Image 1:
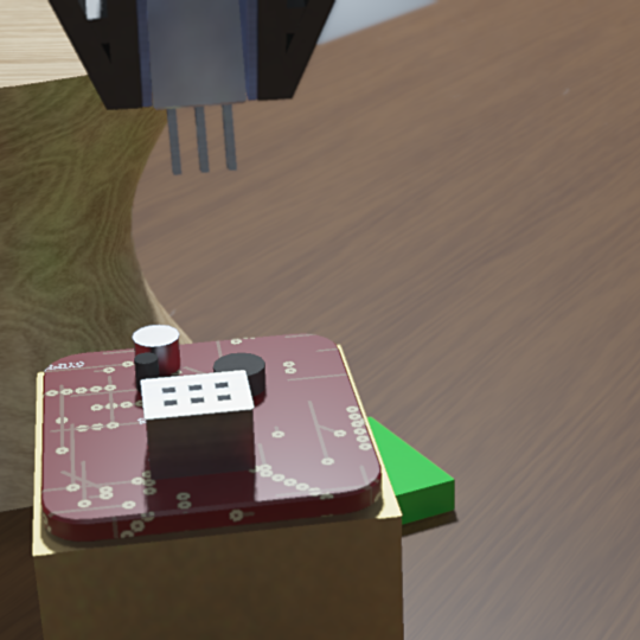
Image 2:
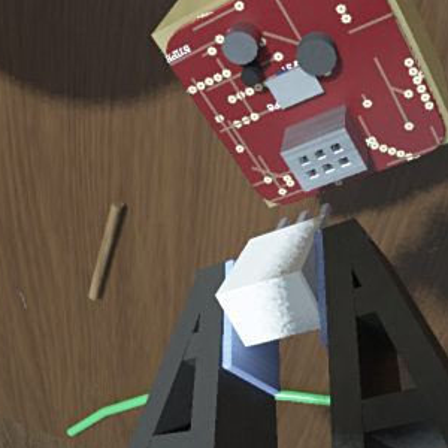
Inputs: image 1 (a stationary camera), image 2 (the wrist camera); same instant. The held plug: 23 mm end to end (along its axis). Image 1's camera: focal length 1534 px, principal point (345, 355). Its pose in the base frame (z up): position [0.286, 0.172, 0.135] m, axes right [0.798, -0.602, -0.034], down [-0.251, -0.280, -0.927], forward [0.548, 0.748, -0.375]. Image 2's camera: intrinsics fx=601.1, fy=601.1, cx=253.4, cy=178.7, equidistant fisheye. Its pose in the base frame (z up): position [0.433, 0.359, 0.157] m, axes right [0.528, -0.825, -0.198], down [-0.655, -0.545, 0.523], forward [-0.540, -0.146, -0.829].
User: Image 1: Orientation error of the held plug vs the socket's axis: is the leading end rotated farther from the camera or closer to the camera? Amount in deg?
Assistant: 15° closer
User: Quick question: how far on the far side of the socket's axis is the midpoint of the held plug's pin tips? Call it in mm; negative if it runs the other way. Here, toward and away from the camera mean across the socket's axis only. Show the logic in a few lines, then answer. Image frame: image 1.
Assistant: Image 1: leading end at (204, 171), socket at (196, 393)
Image 2: leading end at (311, 223), socket at (324, 161)
Let g be the gap along the axis, d the offset away from image 1's camera, and s the offset to the right in image 1
s ≈ 3.0 mm
In image 1 it looks 28.3 mm out along the axis: 0.88 g + 0.48 d = 28.3
In image 2 it looks 9.5 mm out along the axis: 0.57 g - 0.72 d - 0.39 s = 9.5
Solving: g = 28.1 mm, d = 7.4 mm
=> 7.4
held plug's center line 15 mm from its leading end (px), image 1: (194, 51)
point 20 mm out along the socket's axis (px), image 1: (186, 254)
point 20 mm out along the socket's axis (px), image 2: (316, 229)
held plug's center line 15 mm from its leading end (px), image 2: (287, 276)
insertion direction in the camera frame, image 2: [0.15, -0.60, 0.79]
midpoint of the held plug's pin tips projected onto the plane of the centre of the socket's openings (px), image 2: (322, 125)
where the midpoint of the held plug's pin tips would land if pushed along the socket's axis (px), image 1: (216, 365)
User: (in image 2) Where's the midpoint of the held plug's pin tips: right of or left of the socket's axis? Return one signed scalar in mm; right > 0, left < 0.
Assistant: -1.0
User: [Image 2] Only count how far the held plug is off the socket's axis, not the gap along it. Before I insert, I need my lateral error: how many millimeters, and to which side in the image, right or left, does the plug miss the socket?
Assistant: 1.0 mm, left
